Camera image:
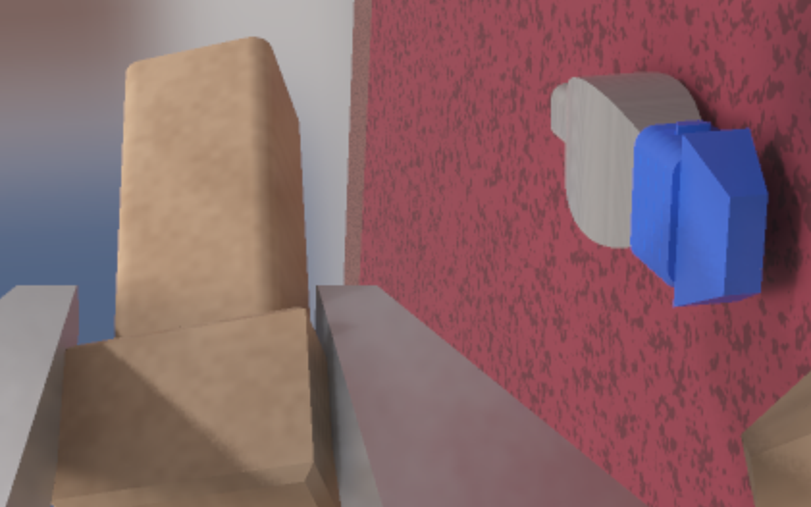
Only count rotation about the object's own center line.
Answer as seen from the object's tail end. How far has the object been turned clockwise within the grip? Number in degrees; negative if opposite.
-17
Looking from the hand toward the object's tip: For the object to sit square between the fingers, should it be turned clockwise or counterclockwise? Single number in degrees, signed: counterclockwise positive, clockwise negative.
-17
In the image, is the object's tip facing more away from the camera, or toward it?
Away
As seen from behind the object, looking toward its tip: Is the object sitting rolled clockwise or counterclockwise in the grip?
Counterclockwise
